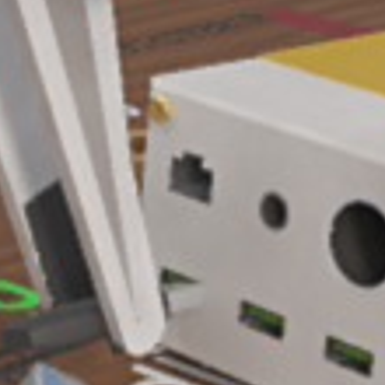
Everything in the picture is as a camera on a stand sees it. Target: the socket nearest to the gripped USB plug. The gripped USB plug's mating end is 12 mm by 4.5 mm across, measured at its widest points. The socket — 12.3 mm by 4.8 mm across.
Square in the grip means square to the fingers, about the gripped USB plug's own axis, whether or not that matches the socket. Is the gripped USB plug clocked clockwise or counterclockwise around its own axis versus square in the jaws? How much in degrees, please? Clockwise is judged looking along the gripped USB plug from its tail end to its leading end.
Counterclockwise, 18°
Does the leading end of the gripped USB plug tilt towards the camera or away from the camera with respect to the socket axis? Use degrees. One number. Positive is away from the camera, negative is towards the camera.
-1
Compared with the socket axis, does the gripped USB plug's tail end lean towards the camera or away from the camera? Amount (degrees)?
Away, 1°
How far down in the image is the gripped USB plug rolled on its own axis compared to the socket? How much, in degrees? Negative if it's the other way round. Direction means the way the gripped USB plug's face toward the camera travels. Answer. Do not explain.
-18
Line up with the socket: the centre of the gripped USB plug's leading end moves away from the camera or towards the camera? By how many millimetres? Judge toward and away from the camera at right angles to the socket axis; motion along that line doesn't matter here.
Away, 1 mm
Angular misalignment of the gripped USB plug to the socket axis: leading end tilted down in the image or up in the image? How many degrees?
0°
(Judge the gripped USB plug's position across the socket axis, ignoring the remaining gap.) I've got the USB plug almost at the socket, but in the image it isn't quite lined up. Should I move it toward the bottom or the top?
top
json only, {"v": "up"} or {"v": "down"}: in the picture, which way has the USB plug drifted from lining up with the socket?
{"v": "down"}
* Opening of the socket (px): (181, 286)
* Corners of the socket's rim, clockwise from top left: (162, 268), (202, 284), (200, 305), (160, 288)
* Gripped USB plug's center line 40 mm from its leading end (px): (49, 330)
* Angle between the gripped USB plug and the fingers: 67°
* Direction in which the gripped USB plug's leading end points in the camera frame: [0.78, -0.23, 0.59]
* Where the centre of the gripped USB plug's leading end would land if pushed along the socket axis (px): (187, 293)
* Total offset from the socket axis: 2 mm
